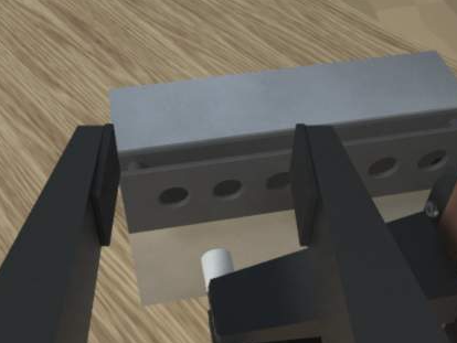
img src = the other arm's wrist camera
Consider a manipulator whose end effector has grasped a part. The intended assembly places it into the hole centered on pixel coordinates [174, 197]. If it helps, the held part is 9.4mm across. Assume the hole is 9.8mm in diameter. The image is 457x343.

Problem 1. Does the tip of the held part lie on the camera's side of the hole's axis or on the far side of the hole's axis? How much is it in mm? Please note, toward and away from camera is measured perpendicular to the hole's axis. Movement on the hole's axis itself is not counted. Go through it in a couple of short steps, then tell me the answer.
Tip at [216, 257], hole at [174, 197]
Gap along the axis ≈ 19.2 mm
Pushed straight in, it lands at [206, 206]
Its miss has a component of 14.1 px away from the camera
Scale that way ≈ 1.81 px/mm
Offset = 14.1 / 1.81 = 7.8 mm
Answer: far side, 7.8 mm
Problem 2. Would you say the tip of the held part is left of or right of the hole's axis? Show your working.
Tip at [216, 257], hole at [174, 197]
Gap along the axis ≈ 19.2 mm
Pushed straight in, it lands at [206, 206]
Its miss has a component of 29.7 px right
Scale that way ≈ 3.05 px/mm
Offset = 29.7 / 3.05 = 9.7 mm
Answer: right
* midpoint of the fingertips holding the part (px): [212, 328]
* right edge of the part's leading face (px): [231, 254]
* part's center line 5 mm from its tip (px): [219, 272]
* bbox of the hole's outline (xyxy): [159, 188, 189, 207]
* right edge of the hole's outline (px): [189, 195]
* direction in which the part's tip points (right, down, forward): [-0.16, -0.65, 0.74]
